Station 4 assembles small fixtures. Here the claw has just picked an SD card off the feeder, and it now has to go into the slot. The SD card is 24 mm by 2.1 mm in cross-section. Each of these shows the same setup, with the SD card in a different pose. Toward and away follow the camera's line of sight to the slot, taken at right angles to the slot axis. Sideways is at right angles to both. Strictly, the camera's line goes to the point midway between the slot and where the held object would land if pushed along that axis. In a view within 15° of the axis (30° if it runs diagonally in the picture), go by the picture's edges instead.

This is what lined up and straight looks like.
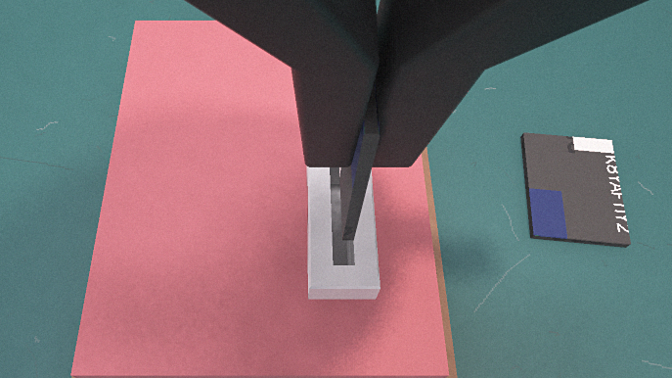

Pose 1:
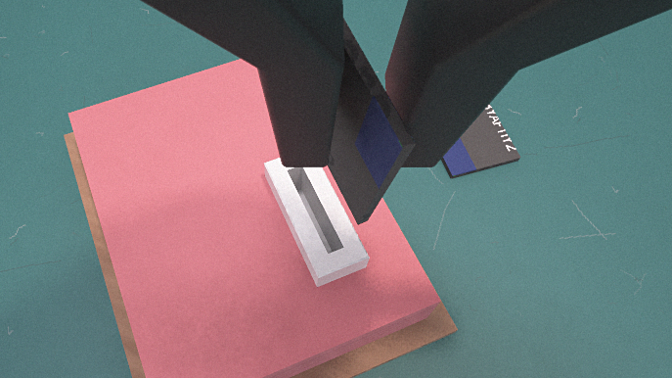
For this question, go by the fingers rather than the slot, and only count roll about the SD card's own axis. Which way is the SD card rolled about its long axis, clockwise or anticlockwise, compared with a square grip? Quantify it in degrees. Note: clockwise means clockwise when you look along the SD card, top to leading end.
Anticlockwise, 25 deg
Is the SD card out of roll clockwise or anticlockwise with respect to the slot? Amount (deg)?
Anticlockwise, 2 deg
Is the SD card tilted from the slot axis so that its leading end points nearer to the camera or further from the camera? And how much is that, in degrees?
Further, 8 deg
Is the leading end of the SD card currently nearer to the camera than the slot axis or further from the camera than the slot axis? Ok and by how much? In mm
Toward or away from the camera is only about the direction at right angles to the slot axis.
Nearer, 8.2 mm
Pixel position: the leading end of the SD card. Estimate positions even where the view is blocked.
(334, 169)
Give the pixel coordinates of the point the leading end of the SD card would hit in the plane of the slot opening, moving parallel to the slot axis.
(325, 237)
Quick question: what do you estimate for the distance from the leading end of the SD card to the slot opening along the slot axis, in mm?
31.3 mm

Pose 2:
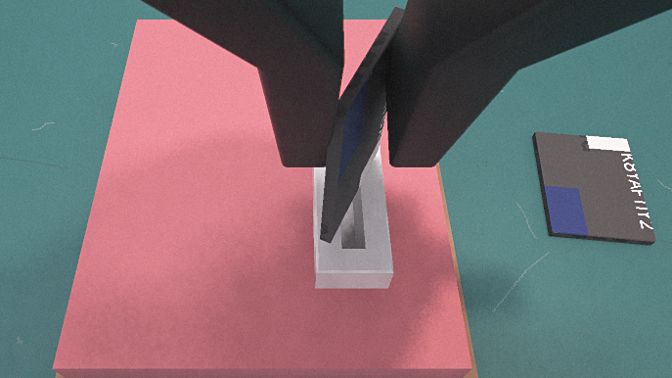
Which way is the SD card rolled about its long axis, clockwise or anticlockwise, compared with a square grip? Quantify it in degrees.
Clockwise, 26 deg
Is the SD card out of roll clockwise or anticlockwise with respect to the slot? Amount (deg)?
Clockwise, 26 deg
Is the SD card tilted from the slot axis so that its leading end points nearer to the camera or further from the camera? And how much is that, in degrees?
0 deg
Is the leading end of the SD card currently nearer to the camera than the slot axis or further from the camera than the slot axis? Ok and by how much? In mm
Nearer, 1.9 mm
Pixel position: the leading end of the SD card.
(350, 192)
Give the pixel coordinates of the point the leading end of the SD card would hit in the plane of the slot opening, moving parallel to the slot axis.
(349, 198)
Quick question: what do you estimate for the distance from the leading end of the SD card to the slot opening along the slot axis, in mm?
1.8 mm

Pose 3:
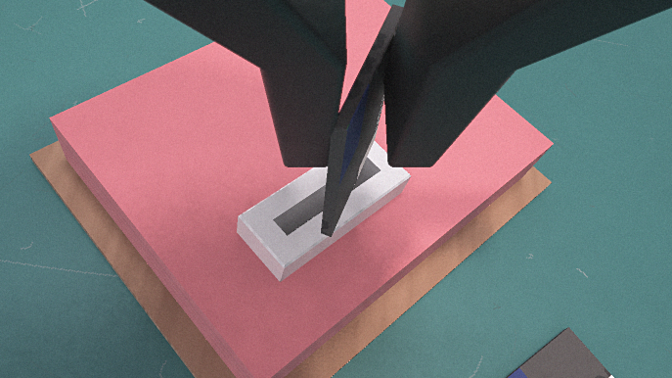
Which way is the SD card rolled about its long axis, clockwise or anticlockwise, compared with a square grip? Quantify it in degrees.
Clockwise, 24 deg
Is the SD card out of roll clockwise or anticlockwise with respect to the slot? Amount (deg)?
Anticlockwise, 26 deg
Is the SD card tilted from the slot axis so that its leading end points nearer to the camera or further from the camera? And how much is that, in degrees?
Further, 6 deg
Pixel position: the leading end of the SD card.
(349, 184)
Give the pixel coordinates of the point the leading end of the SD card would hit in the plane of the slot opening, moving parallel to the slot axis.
(342, 199)
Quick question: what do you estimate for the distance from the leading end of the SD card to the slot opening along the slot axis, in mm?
5.4 mm

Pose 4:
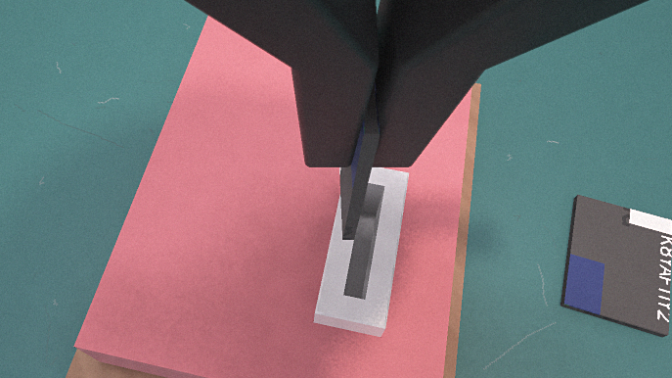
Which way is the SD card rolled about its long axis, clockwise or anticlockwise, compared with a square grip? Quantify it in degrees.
0 deg
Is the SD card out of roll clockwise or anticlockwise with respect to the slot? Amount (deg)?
Anticlockwise, 13 deg
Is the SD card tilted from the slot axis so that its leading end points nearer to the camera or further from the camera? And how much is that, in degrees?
0 deg
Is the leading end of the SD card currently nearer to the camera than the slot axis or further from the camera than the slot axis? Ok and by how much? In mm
Further, 5.1 mm
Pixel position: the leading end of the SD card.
(345, 183)
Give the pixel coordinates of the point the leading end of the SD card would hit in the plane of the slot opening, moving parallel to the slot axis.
(340, 209)
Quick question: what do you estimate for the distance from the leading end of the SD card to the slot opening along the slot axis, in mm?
10.7 mm
